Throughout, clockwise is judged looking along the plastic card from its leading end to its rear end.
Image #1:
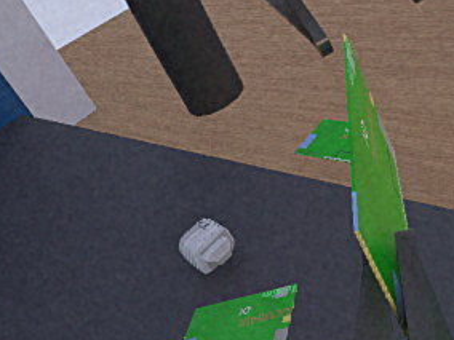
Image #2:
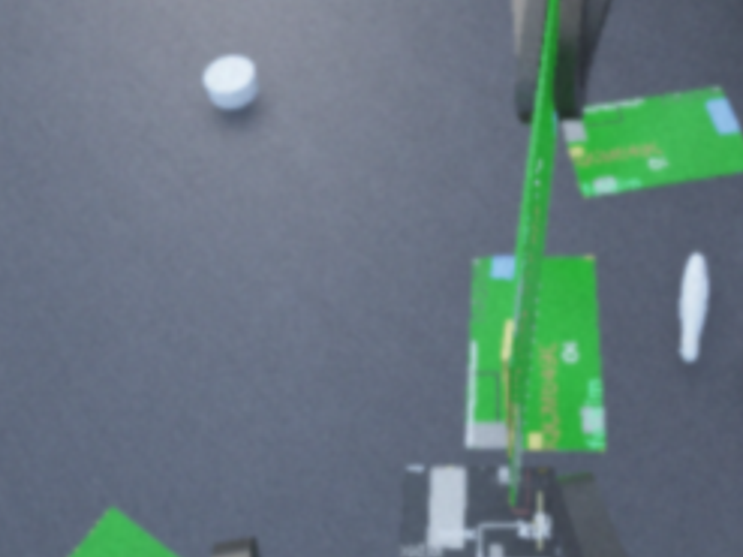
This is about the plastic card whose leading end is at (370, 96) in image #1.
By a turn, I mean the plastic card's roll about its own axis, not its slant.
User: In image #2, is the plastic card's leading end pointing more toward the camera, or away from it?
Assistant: toward
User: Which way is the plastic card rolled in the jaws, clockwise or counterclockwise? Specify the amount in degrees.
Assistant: clockwise, 13°
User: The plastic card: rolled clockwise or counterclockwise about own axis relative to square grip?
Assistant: clockwise
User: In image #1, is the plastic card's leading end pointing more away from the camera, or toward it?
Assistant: away
